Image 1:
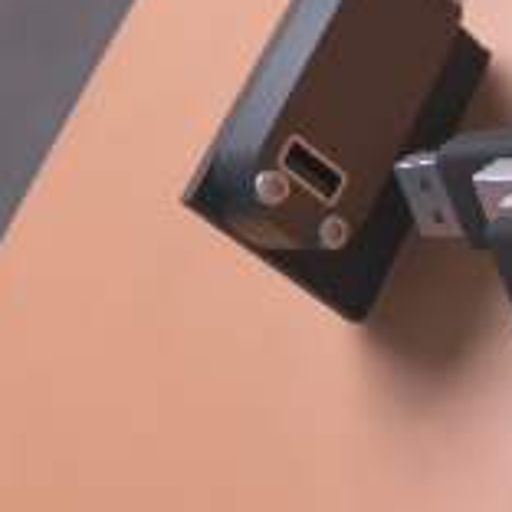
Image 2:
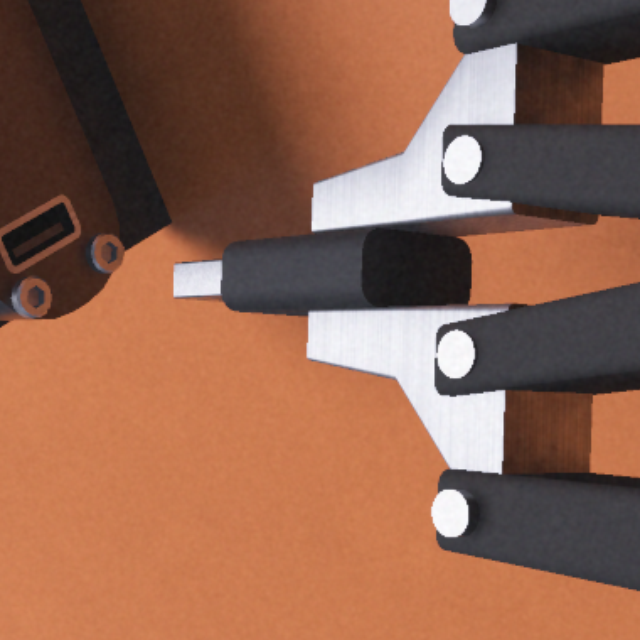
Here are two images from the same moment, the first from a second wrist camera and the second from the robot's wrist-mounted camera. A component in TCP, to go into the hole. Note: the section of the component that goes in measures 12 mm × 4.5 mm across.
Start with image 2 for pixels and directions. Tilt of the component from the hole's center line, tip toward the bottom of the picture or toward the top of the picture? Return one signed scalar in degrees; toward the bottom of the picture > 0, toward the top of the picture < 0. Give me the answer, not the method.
0
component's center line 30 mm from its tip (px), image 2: [381, 273]
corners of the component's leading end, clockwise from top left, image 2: [173, 262], [246, 269], [245, 304], [171, 298]

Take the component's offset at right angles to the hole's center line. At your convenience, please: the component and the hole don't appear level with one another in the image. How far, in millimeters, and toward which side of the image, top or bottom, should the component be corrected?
Toward the top, 9 mm
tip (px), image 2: [209, 283]
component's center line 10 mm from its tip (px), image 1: [460, 193]
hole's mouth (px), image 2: [38, 233]
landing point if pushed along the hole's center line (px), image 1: [281, 203]
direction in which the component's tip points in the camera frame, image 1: [-0.54, -0.01, 0.84]

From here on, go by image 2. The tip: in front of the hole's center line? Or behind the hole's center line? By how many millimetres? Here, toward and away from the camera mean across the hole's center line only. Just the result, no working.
behind, 1 mm
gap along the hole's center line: 38 mm

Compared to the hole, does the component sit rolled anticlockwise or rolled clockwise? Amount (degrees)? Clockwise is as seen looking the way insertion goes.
clockwise, 30°
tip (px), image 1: [417, 195]
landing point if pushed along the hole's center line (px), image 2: [49, 293]
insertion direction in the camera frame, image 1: [-0.54, -0.01, 0.84]
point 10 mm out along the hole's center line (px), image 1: [344, 167]
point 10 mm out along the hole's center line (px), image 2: [75, 229]

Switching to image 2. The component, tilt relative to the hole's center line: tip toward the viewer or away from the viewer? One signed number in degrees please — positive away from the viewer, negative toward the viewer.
0
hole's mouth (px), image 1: [312, 170]

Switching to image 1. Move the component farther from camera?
Yes

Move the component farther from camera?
Yes

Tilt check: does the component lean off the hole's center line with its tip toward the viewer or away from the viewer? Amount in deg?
0°

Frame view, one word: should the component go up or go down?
up
